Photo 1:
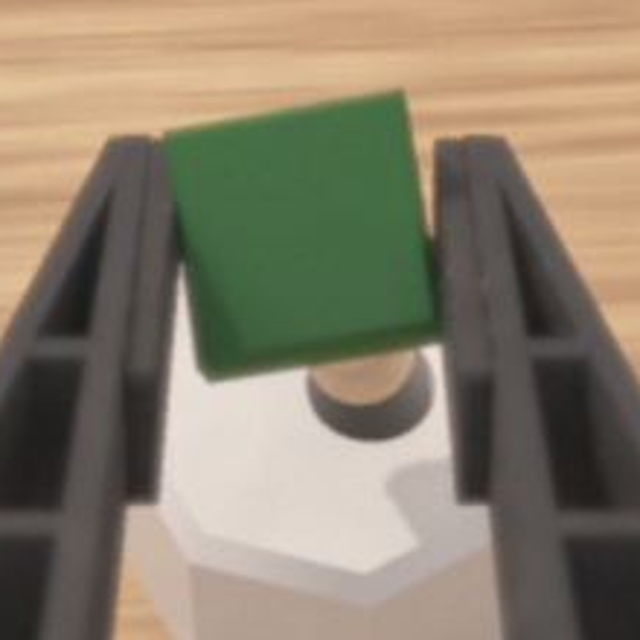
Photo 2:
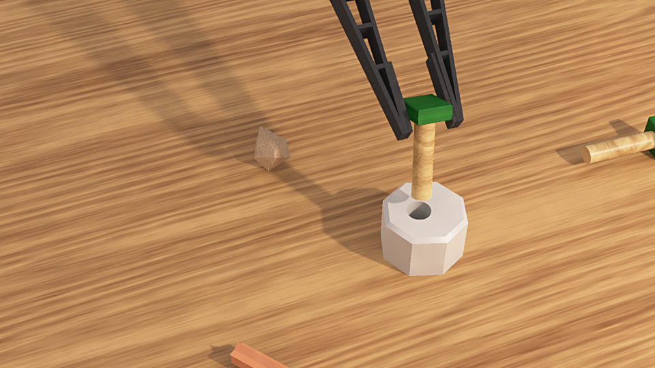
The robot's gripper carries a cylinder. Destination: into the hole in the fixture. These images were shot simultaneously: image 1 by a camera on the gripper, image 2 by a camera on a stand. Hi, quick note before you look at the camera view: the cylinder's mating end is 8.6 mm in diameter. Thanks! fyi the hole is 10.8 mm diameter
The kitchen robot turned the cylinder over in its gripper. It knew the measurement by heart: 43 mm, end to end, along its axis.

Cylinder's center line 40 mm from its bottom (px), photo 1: [304, 234]
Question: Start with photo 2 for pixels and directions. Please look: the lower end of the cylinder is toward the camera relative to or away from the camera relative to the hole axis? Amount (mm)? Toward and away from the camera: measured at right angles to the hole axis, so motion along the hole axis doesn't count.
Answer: Away, 2 mm
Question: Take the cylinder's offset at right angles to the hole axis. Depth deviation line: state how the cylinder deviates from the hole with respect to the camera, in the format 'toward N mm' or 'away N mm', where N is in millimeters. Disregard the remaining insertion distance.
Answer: away 2 mm
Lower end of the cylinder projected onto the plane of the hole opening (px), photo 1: [359, 398]
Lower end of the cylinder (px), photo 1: [360, 349]
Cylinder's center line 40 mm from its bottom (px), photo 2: [425, 107]
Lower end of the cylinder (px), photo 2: [421, 196]
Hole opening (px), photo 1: [370, 385]
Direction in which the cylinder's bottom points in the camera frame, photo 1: [0.11, 0.29, 0.95]
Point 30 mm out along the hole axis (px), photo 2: [424, 161]
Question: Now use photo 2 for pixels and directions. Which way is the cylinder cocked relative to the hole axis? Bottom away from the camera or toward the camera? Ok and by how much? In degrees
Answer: Toward, 22°
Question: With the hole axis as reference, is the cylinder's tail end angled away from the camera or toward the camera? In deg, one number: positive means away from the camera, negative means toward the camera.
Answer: 22
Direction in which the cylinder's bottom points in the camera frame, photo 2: [0.00, 0.91, 0.42]
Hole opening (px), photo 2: [418, 210]
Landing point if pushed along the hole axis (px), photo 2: [420, 207]
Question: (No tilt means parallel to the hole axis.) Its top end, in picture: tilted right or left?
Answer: left
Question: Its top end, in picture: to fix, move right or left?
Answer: right
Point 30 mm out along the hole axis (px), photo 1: [380, 171]
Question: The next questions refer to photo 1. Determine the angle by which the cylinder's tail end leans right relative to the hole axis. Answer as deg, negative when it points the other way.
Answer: -6
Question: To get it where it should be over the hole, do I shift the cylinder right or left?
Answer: right
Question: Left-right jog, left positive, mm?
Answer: -1 mm
